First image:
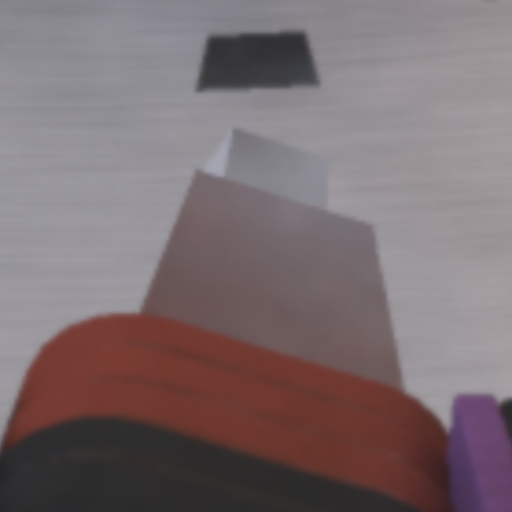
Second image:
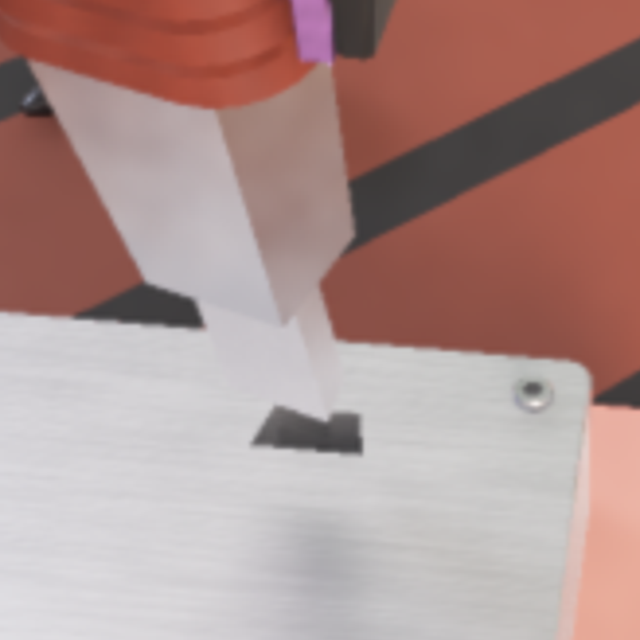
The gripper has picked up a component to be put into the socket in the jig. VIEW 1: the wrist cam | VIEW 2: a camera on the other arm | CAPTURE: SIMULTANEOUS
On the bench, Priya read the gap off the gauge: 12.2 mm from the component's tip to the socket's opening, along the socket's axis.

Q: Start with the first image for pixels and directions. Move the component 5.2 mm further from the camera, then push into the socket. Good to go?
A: No. That move goes the wrong way. Swing the component's tail end 5.4° to the right and 2.1° nearer to the camera, pivoting on its tip. Twist it 20.6° anticlockwise, as seen from its tail end. Move the component 5.2 mm nearer to the camera. Then slide it straight in.
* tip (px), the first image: (271, 166)
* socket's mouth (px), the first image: (257, 61)
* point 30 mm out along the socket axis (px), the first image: (270, 195)
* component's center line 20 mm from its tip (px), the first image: (256, 282)
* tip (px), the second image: (293, 386)
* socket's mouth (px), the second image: (311, 430)
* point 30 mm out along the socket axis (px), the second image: (274, 200)
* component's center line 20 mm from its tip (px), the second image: (241, 229)
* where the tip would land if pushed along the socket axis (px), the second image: (307, 471)
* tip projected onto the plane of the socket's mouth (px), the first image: (266, 114)
